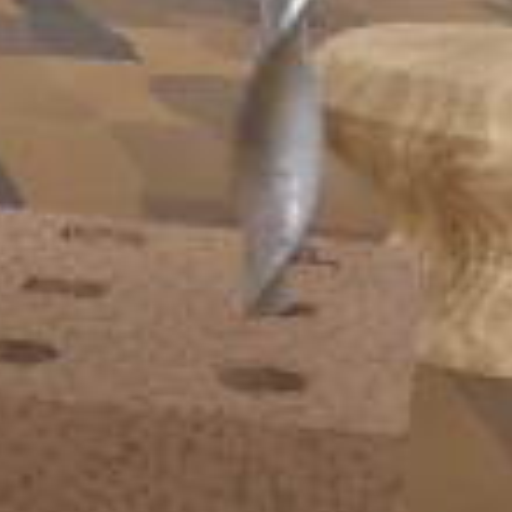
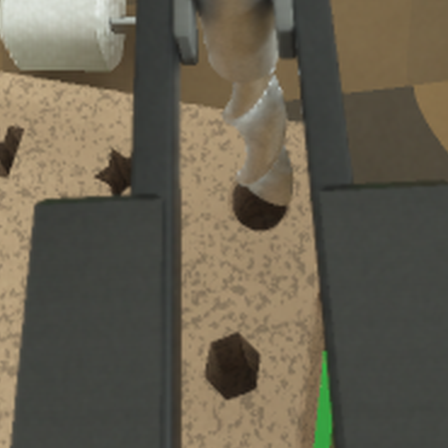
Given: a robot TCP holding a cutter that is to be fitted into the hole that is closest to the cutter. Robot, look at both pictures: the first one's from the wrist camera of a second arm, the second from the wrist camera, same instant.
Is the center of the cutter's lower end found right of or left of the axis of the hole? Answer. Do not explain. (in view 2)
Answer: right
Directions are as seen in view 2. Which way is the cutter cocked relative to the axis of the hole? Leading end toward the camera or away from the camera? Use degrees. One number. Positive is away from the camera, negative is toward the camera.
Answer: 0
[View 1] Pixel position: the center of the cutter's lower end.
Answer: (264,307)
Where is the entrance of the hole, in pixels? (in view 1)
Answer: (262,375)
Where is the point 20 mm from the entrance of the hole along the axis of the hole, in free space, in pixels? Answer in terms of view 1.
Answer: (274,209)
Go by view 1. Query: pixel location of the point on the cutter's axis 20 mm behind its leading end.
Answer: (275,134)
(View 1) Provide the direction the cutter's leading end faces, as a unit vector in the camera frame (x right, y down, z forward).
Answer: [-0.08, 0.92, 0.38]
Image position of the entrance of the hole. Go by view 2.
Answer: (259,199)
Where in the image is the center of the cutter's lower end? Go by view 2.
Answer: (266,186)
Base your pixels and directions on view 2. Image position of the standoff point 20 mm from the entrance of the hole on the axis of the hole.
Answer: (252,161)
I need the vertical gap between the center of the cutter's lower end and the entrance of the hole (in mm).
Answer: 8.9 mm
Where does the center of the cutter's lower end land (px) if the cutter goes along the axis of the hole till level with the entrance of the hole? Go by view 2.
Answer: (269,202)
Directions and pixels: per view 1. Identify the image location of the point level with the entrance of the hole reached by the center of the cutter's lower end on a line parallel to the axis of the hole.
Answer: (259,380)
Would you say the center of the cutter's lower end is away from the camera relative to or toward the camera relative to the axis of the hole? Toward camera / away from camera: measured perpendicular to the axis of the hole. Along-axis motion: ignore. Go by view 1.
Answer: toward
